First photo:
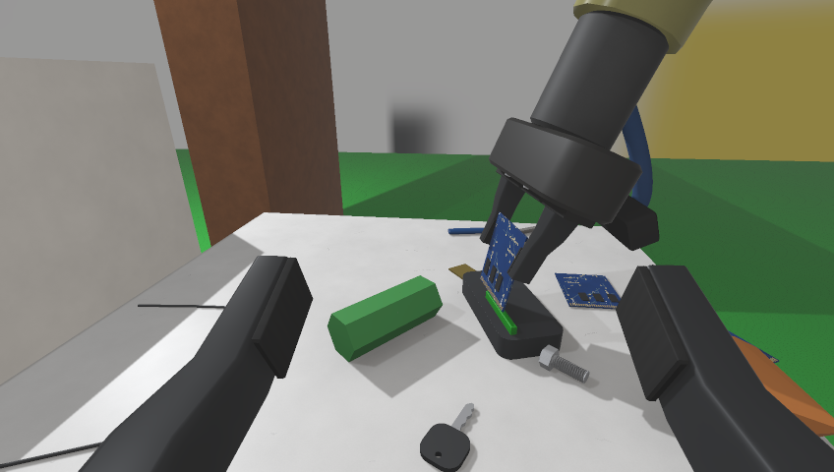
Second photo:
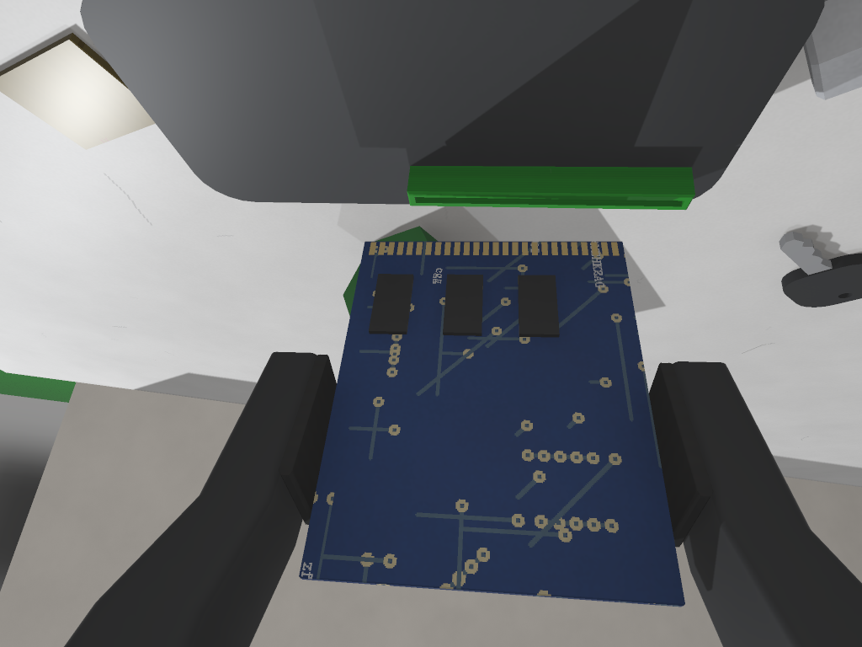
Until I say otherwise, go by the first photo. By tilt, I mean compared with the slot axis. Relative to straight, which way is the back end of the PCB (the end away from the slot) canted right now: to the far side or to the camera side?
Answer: Far side
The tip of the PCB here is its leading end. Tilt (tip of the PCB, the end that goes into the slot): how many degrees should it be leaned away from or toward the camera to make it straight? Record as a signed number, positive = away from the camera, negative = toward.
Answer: 3.0°
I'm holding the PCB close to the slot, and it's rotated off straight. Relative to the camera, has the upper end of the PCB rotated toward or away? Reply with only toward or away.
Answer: away
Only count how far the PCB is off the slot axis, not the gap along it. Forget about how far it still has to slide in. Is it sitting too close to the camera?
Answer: No
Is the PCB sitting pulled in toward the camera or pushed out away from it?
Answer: Pushed out away from the camera, 8 mm.
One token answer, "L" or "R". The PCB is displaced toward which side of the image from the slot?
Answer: L
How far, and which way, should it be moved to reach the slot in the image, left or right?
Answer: 9 mm right
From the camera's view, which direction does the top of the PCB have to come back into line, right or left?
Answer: Left
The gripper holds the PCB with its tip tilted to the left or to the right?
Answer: The tip is tilted to the left.
